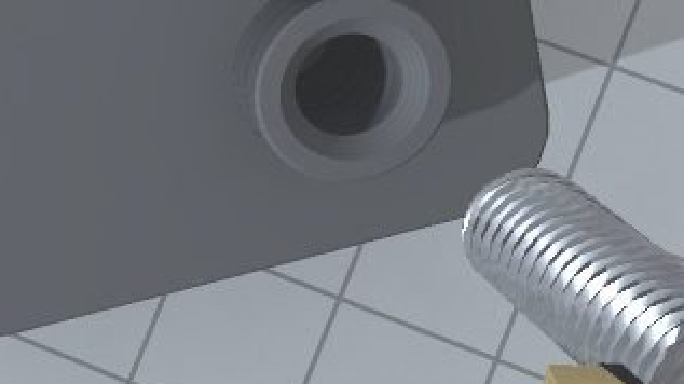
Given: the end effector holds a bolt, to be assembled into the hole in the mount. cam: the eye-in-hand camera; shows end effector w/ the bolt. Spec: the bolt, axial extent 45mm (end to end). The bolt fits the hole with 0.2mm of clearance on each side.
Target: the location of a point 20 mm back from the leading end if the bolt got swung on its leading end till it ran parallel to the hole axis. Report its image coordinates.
(634, 314)
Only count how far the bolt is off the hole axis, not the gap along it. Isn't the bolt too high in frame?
No
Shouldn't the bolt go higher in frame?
Yes
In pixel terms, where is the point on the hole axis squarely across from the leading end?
(510, 212)
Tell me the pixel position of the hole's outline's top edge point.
(360, 37)
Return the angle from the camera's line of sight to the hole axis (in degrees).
22.4°
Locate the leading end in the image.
(521, 224)
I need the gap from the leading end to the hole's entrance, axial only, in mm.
39.7 mm
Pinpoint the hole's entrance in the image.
(354, 89)
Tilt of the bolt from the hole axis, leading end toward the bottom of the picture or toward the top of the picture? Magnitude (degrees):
up, 3.6°
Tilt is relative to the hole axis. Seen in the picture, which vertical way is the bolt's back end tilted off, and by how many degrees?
Down, 3.6°
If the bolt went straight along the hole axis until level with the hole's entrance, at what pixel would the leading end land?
(363, 99)
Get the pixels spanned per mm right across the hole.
10.3
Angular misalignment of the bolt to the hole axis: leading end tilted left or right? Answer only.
left
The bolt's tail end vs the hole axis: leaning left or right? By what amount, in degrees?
right, 3.4°
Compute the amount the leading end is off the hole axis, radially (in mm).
1.3 mm
